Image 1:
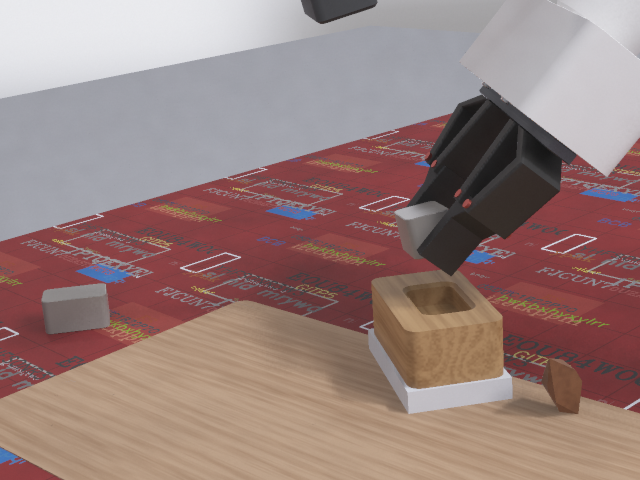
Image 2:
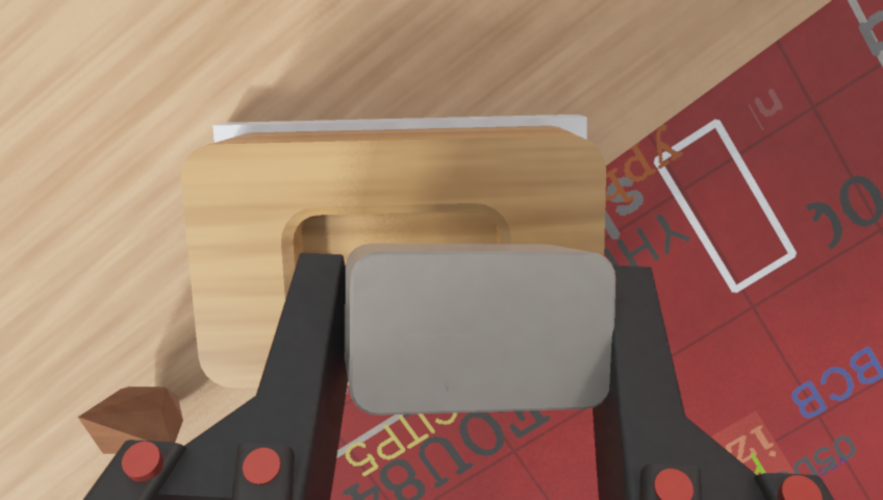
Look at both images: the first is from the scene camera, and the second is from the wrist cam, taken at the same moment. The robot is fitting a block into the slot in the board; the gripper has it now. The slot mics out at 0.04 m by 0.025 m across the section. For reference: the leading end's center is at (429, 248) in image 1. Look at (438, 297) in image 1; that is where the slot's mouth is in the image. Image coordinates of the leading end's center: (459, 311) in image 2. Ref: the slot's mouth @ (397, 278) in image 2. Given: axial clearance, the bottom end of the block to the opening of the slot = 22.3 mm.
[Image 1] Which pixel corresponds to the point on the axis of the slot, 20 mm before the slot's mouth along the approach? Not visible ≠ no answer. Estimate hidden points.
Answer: (436, 259)
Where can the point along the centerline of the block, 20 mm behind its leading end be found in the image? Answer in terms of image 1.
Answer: (420, 210)
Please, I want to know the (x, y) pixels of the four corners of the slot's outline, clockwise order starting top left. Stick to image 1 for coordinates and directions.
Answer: (403, 287), (450, 281), (474, 308), (424, 314)
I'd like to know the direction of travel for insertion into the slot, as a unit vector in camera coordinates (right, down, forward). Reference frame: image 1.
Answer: [0.07, 0.95, 0.30]
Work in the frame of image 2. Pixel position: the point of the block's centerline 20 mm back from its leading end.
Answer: (485, 332)
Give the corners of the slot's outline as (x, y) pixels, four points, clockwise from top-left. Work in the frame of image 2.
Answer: (289, 217), (500, 212), (501, 338), (297, 342)
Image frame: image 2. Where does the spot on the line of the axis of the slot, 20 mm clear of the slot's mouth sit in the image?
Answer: (390, 310)
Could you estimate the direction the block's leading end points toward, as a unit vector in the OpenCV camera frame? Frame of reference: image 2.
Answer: [-0.16, -0.06, 0.99]
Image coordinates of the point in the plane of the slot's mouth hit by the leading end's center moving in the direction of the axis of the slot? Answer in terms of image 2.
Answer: (456, 276)
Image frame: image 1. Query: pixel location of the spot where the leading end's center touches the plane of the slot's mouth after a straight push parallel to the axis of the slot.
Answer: (431, 290)
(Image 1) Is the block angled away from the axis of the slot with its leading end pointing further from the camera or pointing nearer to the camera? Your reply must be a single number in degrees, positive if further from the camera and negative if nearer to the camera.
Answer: -7
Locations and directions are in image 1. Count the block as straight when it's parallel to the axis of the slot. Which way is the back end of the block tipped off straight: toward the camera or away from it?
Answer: The back end is tipped away from the camera.
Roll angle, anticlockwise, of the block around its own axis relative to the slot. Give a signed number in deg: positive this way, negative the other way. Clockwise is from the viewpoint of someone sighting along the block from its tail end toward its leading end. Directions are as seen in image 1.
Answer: -3
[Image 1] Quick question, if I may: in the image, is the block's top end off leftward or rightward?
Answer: It is off 11° leftward.
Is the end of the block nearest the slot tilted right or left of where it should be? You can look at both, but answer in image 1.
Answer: right
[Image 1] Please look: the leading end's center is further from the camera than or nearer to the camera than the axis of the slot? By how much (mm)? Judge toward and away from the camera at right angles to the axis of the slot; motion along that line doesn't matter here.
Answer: further, 11.0 mm
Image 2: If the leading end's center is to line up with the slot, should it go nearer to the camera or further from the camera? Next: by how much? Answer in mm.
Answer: further, 1.2 mm
